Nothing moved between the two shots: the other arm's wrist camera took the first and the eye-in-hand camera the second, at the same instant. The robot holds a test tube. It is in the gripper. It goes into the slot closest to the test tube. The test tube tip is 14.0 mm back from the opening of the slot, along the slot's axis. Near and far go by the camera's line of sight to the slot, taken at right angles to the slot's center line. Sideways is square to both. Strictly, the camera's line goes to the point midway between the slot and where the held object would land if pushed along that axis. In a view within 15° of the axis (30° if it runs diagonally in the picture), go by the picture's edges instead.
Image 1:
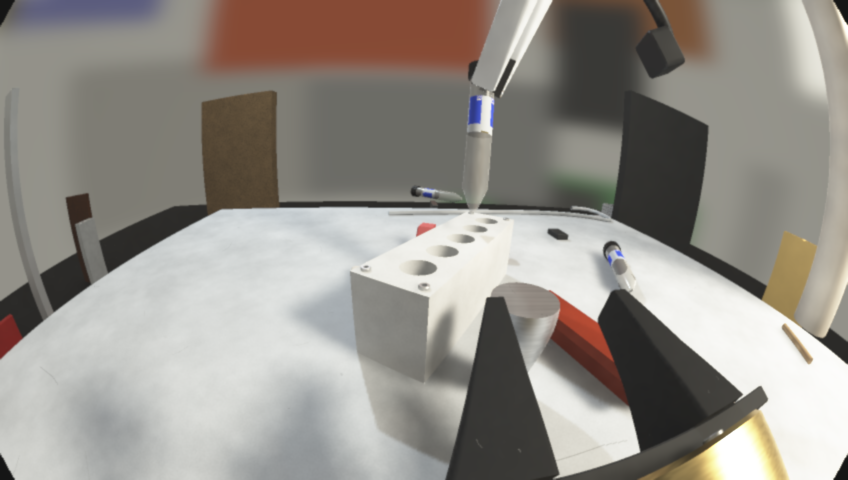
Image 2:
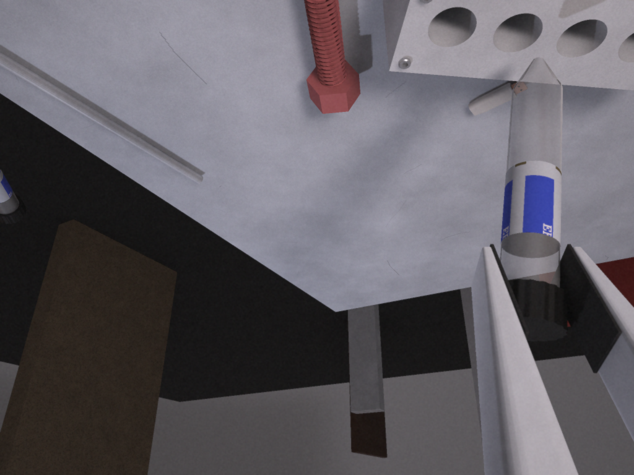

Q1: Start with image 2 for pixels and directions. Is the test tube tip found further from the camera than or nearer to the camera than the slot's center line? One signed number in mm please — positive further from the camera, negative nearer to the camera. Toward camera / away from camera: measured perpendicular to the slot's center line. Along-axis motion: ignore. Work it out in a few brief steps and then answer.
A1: Image 2: leading end at [538, 61], slot at [517, 33]
Image 1: leading end at [472, 211], slot at [475, 228]
Let g be the gap along the axis, d the offset away from image 2's camera, and s the offset to the right in image 2
s ≈ 4.3 mm
In image 2 it looks 12.8 mm out along the axis: 0.69 g + 0.72 d - 0.01 s = 12.8
In image 1 it looks 11.9 mm out along the axis: 0.96 g - 0.09 d - 0.27 s = 11.9
Solving: g = 14.0 mm, d = 4.4 mm
=> +4.4
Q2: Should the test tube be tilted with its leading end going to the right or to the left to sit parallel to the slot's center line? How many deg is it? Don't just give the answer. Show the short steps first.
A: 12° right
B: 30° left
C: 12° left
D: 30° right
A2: Leading end at [538, 61]
50 mm back along its center line: [533, 165]
If it were straight, that would be at [568, 165]
The difference has a component of 33.4 px to the left
At about 3.21 px/mm, that's 33.4 / 3.21 = 10.4 mm
Its rear end leans asin(10.4 / 50) = 12° that way, so its leading end points to the right
=> C
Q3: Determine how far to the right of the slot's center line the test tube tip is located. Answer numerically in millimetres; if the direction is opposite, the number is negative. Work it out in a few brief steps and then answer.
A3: Leading end at [538, 61], slot at [517, 33]
Gap along the axis ≈ 14.0 mm
Pushed straight in, it lands at [531, 36]
Its miss has a component of 12.2 px to the right
Scale that way ≈ 2.8 px/mm
Offset = 12.2 / 2.8 = 4.4 mm
=> +4.4
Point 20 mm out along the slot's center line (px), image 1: [477, 201]
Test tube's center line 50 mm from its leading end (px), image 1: [478, 140]
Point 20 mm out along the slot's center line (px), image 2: [527, 69]
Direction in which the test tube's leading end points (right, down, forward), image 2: [0.22, -0.88, 0.42]
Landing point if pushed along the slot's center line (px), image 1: [470, 230]
